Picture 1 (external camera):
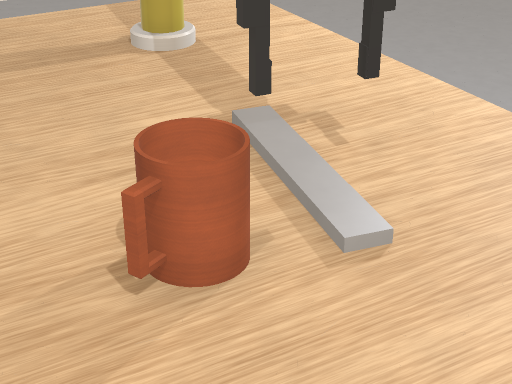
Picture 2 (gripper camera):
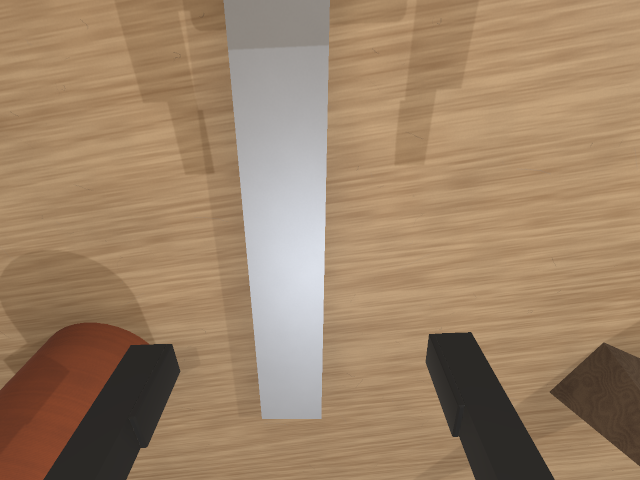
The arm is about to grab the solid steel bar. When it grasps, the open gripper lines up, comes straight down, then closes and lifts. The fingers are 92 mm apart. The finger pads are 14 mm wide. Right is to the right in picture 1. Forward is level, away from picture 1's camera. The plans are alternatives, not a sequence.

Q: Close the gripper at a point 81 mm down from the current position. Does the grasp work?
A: Yes.

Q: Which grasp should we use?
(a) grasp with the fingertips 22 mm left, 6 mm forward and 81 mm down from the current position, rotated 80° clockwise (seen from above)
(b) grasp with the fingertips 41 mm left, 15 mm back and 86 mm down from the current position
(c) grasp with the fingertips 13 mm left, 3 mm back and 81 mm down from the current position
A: (c)

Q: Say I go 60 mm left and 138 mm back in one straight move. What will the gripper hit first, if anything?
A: The mug

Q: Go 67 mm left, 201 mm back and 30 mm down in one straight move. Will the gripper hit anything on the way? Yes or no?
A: Yes

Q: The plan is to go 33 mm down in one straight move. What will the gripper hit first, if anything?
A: Nothing

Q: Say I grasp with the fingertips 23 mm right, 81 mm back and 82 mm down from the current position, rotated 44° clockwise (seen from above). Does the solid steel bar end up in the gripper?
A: No.

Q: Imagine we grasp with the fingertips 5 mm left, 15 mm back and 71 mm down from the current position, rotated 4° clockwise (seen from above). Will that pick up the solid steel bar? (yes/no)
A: no

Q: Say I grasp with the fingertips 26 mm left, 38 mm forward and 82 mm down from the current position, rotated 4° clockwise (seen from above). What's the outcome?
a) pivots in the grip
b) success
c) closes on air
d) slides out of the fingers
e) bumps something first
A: a
